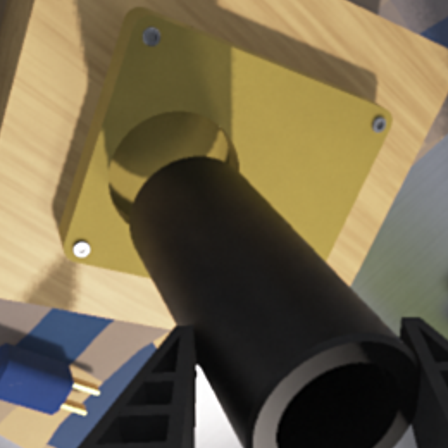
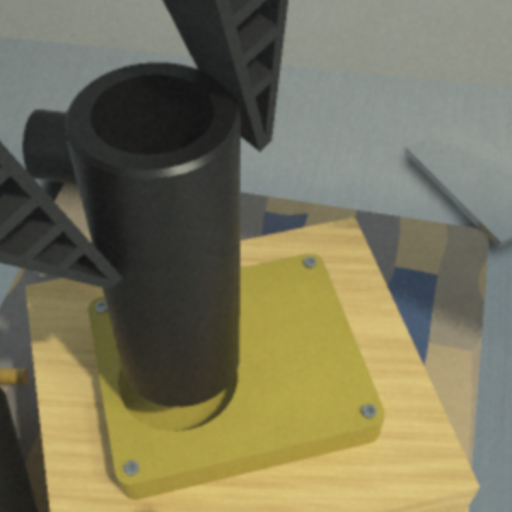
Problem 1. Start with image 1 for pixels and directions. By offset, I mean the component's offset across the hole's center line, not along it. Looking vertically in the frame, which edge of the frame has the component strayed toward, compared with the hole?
The bottom edge

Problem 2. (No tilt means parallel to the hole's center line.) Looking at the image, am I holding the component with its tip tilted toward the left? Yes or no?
Yes
